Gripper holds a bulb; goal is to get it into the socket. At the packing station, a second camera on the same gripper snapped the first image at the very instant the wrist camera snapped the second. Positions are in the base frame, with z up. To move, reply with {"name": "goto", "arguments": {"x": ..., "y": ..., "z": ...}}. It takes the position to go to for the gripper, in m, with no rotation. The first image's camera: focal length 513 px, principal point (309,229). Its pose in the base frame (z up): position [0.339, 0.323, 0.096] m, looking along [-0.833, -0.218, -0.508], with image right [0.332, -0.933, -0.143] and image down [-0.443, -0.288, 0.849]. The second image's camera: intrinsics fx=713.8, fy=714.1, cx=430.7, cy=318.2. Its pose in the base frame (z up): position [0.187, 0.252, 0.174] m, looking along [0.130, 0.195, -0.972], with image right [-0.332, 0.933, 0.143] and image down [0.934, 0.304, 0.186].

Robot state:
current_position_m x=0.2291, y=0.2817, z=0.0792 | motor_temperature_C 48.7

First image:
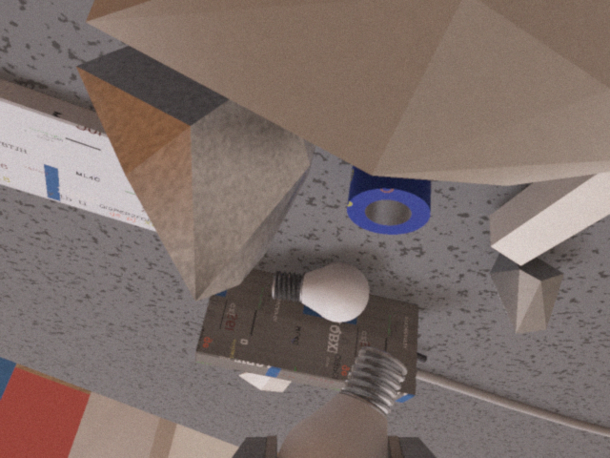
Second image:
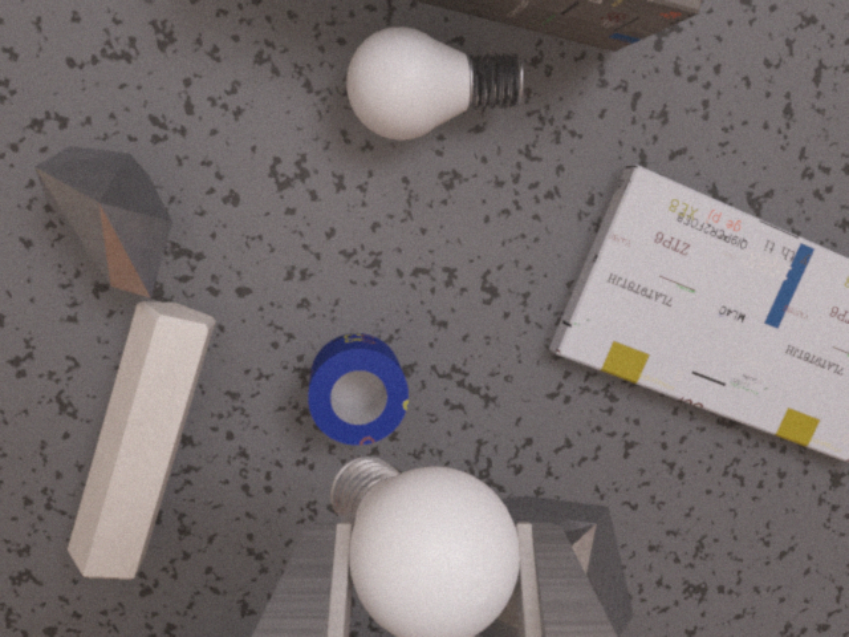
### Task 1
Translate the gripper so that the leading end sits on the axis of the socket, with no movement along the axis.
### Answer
{"name": "goto", "arguments": {"x": 0.2255, "y": 0.2820, "z": 0.0792}}
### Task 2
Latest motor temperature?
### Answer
48.7 C
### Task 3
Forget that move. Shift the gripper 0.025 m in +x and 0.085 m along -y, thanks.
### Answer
{"name": "goto", "arguments": {"x": 0.2541, "y": 0.1967, "z": 0.0792}}
